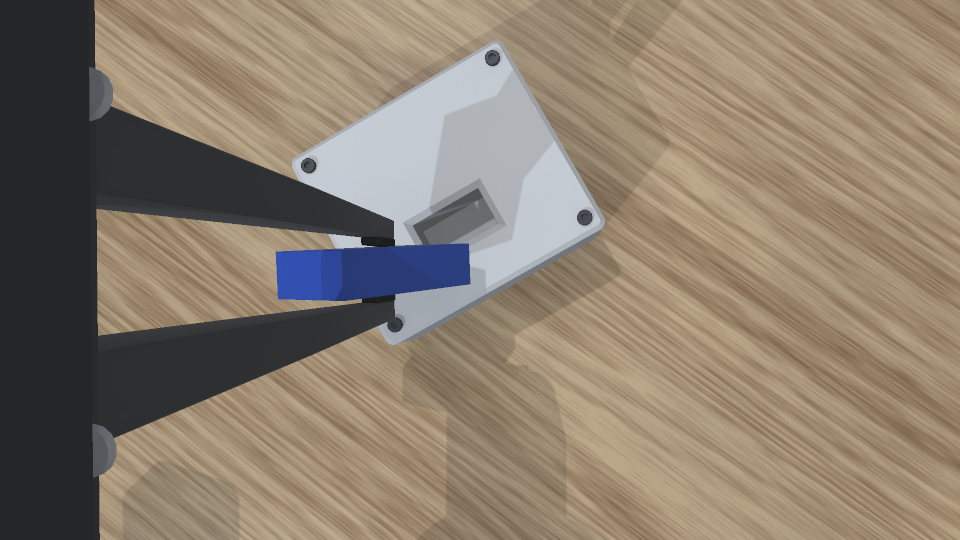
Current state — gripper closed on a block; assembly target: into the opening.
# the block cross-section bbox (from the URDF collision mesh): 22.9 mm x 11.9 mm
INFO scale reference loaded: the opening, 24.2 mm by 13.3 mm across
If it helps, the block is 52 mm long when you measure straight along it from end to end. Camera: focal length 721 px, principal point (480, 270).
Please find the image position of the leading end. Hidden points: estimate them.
(439, 264)
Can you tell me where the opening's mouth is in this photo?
(454, 224)
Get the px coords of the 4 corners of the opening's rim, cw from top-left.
(411, 224), (477, 186), (498, 223), (431, 261)
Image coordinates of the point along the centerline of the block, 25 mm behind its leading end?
(382, 269)
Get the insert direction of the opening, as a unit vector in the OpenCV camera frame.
[0.09, 0.05, 0.99]
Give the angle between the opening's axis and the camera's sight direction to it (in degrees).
10
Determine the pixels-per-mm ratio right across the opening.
3.1
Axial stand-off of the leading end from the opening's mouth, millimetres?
Can't tell exactly when looking along the axis: probably 7 to 31 mm. A side view would settle it.
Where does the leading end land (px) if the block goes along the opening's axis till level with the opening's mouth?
(444, 266)
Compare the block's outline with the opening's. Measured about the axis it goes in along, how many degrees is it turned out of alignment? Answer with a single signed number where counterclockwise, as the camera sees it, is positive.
-29 degrees
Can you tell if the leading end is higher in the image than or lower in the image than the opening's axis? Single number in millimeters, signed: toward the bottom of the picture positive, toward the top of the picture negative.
+13.2
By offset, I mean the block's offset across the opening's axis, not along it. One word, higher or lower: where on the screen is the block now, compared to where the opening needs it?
lower
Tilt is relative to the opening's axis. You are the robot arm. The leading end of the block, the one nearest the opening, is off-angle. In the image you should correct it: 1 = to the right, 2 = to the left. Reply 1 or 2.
2
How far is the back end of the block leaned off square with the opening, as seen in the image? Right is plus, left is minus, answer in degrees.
-29°
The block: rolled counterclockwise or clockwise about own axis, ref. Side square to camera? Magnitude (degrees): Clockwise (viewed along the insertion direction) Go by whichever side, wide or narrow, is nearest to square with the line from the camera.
4° clockwise
